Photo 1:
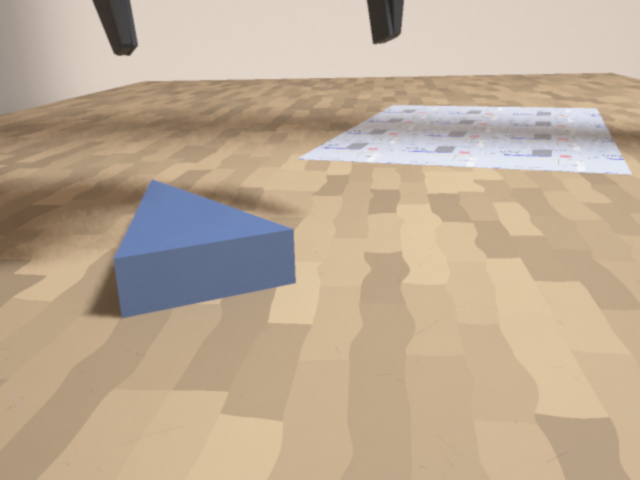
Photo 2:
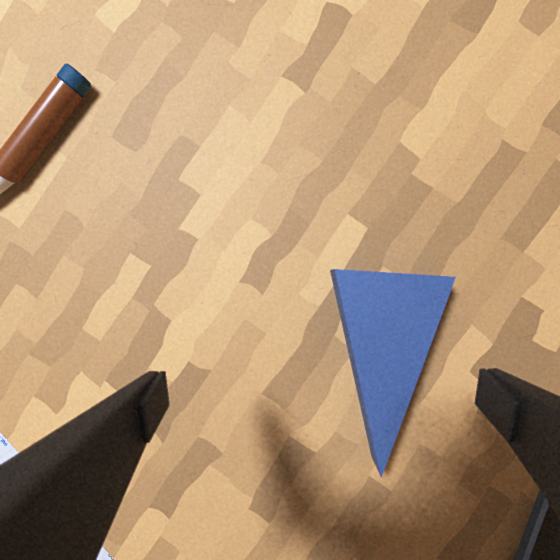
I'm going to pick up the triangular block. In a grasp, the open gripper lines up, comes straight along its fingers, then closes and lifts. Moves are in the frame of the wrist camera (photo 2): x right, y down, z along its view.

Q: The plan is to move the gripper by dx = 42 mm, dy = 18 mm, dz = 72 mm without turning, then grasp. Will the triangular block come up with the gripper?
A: Yes

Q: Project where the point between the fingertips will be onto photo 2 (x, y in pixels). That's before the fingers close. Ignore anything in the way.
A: (382, 378)

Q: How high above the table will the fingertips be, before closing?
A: 7 mm

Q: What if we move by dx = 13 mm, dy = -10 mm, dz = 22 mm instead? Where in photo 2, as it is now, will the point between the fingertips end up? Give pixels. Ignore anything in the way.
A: (346, 343)
